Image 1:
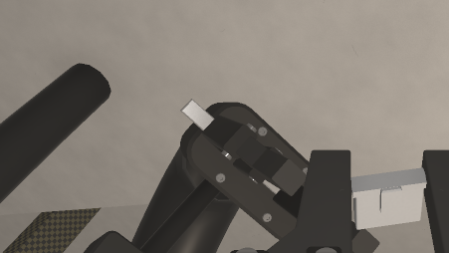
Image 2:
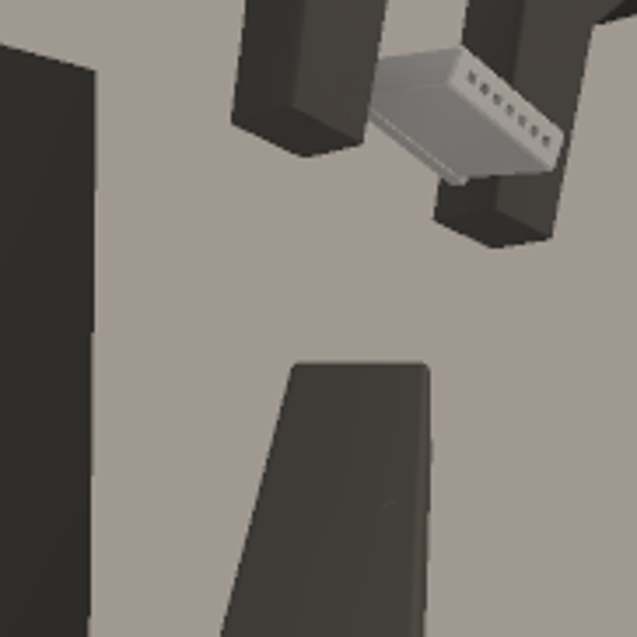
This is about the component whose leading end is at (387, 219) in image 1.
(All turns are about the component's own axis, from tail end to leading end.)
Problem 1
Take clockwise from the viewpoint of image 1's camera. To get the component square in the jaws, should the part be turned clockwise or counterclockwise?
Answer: clockwise

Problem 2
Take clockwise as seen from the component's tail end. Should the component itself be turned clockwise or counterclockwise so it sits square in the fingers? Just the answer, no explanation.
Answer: clockwise

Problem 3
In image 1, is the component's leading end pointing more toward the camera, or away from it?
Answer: away

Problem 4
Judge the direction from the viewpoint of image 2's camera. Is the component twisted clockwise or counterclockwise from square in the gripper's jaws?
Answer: clockwise
